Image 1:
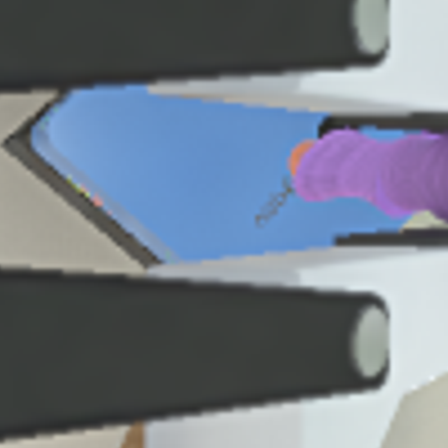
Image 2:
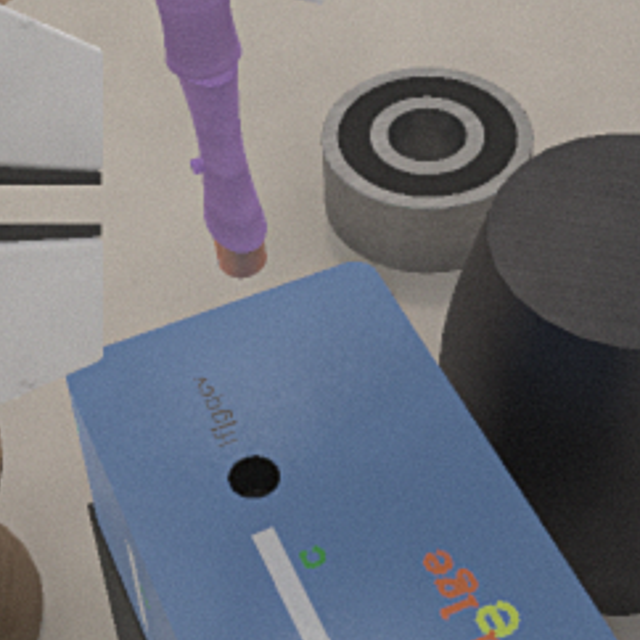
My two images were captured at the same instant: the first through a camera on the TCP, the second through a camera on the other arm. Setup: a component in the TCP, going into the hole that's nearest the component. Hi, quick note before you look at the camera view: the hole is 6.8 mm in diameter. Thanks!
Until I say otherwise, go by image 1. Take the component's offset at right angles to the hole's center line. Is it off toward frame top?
No
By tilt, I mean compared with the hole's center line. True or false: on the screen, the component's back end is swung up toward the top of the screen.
False
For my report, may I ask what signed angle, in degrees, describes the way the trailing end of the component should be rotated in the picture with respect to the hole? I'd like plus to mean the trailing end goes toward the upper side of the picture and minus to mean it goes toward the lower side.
+2.4°
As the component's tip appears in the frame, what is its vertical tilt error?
Tip tilted up
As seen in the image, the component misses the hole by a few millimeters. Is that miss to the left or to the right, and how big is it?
To the left, 12 mm
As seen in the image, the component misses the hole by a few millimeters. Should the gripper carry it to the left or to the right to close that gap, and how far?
To the right, 12 mm
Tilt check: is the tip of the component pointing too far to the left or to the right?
left
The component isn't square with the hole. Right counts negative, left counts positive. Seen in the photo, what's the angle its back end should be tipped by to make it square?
3.2°
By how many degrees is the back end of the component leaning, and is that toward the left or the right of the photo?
3.2°, toward the right.
